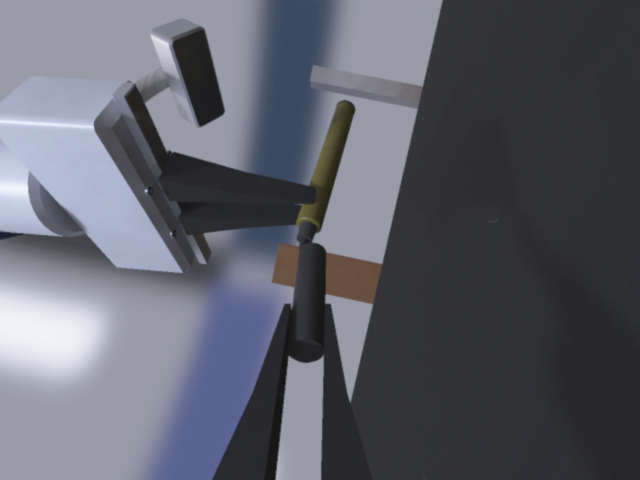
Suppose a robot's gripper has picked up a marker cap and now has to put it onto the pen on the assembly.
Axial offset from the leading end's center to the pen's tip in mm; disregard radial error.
2.4 mm
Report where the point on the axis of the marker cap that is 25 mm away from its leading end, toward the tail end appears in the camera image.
[310, 290]
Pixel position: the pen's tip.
[301, 249]
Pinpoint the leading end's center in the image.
[312, 253]
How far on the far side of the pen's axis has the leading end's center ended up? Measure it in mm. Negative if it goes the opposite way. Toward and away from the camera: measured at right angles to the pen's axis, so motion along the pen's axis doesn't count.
-3.3
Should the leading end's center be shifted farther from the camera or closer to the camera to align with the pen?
farther
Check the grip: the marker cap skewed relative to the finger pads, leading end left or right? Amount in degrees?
0°
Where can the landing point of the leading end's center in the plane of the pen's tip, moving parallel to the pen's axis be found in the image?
[313, 249]
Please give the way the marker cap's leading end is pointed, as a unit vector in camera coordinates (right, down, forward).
[0.03, -0.59, 0.81]
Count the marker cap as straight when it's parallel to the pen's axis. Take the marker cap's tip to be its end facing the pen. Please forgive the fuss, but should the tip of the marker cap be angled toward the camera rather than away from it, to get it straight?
Yes
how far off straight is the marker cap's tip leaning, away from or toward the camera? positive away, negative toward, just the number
+19°
